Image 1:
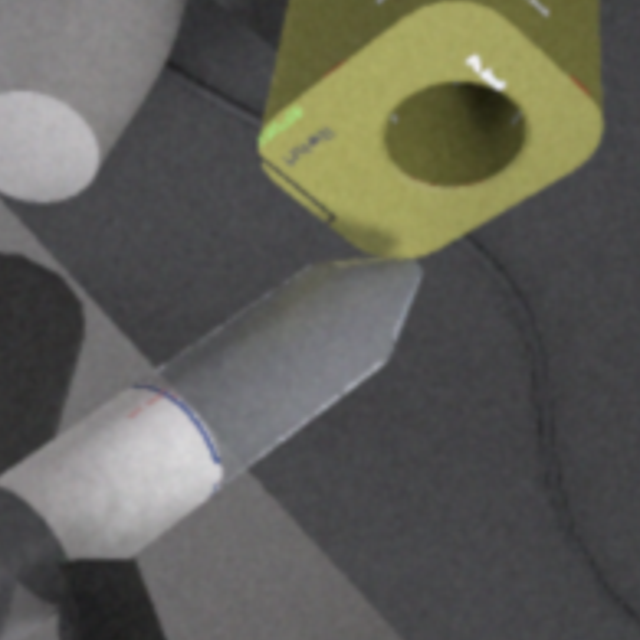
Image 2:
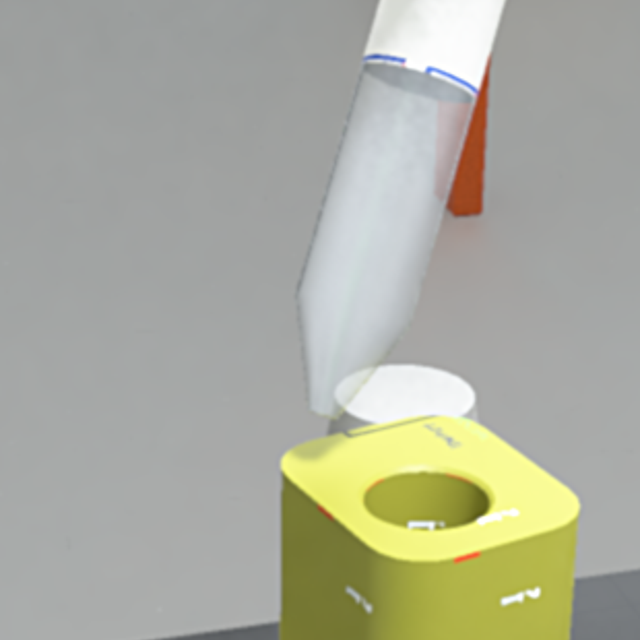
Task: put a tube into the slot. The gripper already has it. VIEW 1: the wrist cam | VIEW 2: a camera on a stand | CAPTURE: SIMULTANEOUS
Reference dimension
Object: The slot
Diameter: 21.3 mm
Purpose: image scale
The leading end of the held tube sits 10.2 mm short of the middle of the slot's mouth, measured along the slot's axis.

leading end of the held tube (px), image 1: [408, 268]
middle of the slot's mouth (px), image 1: [453, 139]
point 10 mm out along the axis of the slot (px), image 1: [450, 179]
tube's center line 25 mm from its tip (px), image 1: [313, 337]
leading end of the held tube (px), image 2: [322, 414]
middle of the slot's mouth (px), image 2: [426, 496]
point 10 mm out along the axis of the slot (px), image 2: [429, 443]
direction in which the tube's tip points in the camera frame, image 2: [-0.27, 0.96, -0.08]
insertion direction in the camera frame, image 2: [-0.06, 0.89, 0.45]
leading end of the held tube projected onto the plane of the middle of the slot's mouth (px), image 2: [321, 468]
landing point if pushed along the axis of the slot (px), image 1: [412, 228]
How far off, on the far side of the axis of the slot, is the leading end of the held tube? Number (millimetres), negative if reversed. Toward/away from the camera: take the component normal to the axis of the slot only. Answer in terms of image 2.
+9
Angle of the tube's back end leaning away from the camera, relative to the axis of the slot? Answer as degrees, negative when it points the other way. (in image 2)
+31
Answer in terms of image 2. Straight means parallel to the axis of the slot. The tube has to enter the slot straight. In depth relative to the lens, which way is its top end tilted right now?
Away from the lens
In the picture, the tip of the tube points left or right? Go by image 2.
left
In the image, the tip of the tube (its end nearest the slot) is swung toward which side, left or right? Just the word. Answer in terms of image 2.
left
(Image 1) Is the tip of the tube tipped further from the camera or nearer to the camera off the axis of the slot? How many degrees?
10° further
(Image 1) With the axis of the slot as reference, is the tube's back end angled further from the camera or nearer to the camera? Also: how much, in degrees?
10° nearer
